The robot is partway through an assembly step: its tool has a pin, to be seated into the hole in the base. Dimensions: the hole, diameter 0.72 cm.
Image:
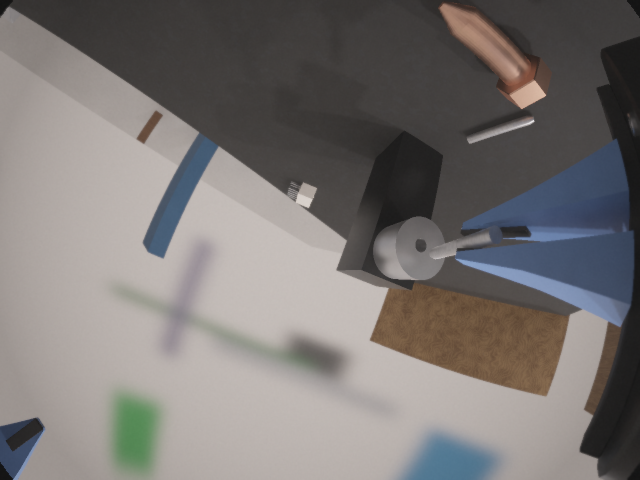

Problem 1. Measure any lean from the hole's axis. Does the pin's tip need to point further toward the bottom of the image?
No
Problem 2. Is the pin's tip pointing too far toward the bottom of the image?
Yes
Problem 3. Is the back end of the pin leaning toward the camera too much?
Yes
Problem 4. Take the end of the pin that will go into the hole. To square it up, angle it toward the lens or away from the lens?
Toward the lens
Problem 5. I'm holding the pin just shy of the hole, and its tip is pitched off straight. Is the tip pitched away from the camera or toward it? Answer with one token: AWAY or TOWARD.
AWAY
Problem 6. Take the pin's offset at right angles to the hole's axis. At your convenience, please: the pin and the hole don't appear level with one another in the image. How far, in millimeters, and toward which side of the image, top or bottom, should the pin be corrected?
Toward the top, 5.1 mm
